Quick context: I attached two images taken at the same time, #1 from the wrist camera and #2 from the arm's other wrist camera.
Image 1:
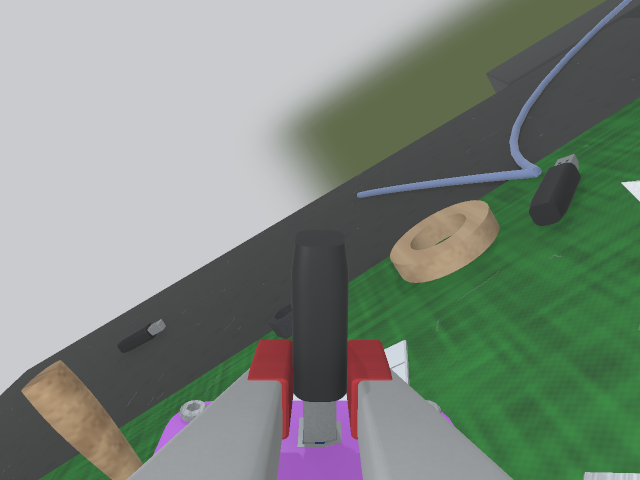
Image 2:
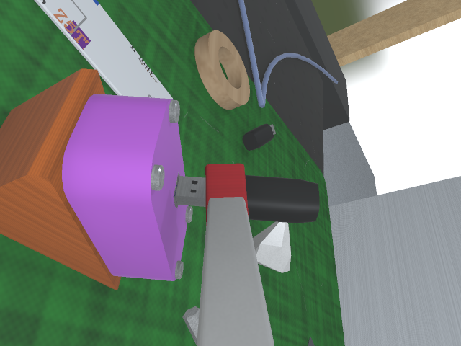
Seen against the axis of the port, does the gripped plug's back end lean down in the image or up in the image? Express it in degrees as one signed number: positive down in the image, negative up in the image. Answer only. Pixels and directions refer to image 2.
0

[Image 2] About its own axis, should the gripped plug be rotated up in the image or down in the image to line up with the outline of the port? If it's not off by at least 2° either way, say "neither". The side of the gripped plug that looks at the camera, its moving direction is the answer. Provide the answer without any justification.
neither
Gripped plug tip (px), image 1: (320, 431)
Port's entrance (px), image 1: (319, 431)
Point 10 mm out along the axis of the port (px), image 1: (319, 393)
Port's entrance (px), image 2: (177, 191)
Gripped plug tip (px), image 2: (178, 191)
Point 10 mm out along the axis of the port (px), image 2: (207, 194)
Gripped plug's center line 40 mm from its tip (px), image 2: (297, 201)
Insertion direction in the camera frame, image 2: [-1.00, -0.08, 0.04]
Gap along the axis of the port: 0.0002 m
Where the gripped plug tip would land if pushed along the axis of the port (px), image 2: (177, 191)
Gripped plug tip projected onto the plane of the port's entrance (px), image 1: (320, 431)
